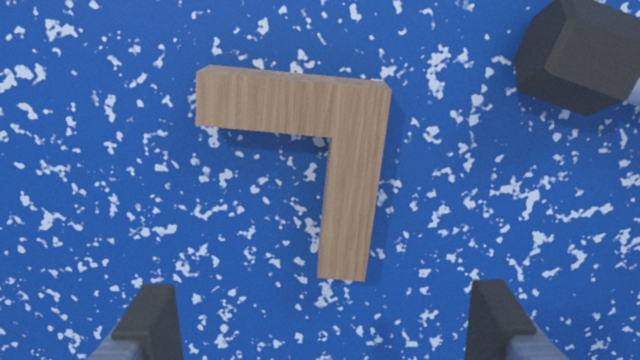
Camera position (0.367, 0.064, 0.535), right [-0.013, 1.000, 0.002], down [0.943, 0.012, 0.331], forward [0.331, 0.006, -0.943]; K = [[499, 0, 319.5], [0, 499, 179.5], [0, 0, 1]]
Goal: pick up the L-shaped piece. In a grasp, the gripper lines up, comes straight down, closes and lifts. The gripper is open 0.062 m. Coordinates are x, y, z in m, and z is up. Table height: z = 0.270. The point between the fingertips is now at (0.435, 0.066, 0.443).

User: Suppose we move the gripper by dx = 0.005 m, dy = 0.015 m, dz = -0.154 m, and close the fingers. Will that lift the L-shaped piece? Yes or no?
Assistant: Yes

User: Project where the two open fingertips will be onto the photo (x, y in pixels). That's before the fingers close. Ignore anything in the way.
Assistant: (289, 156) and (410, 154)

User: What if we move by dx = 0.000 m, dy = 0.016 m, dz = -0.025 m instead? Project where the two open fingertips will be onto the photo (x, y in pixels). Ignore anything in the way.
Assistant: (267, 276) and (501, 273)

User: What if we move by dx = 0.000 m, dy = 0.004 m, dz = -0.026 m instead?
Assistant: (222, 273) and (455, 270)
